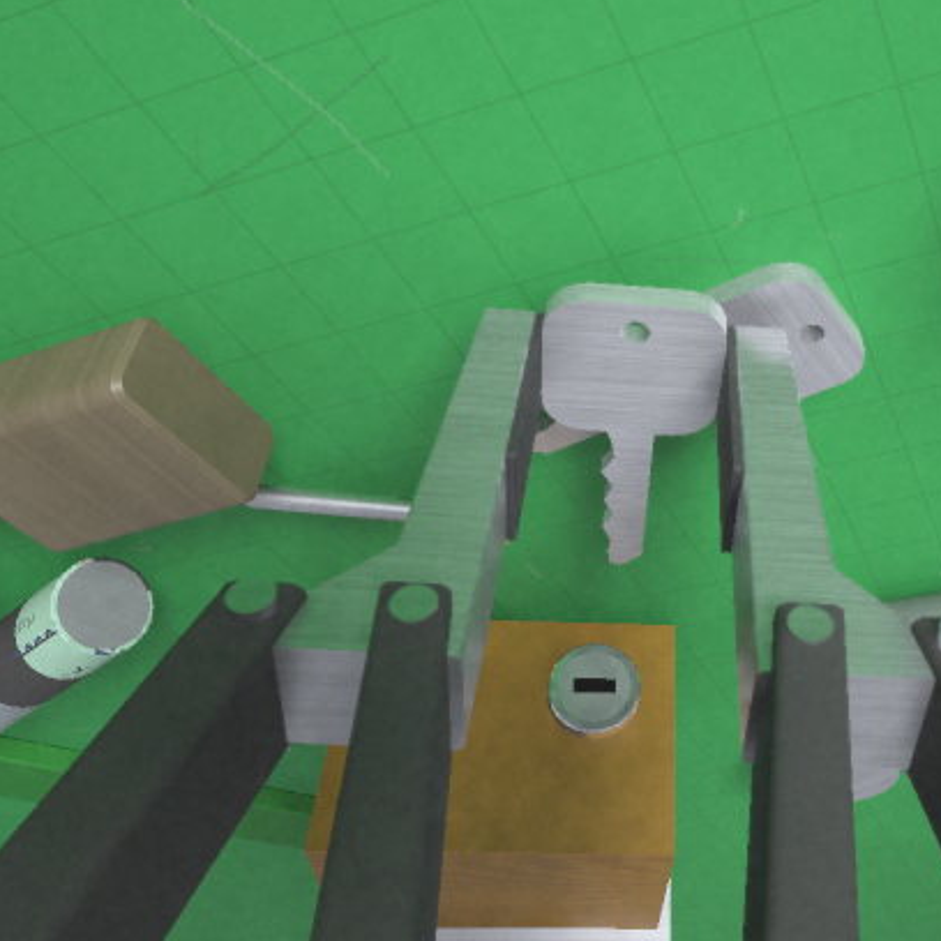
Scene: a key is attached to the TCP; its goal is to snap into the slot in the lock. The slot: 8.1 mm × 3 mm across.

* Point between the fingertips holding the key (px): (633, 358)
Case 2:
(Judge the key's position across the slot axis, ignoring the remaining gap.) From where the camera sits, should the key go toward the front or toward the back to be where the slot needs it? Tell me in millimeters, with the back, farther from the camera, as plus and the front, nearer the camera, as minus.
-3 mm
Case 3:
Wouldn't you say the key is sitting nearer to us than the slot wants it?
No
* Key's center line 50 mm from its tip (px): (634, 342)
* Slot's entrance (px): (594, 685)
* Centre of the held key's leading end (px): (617, 556)
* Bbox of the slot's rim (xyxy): [572, 677, 615, 693]
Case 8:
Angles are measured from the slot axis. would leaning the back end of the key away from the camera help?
no
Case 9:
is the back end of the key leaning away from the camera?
yes
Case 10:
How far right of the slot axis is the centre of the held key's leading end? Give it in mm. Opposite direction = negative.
2
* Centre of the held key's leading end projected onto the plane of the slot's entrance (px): (607, 671)
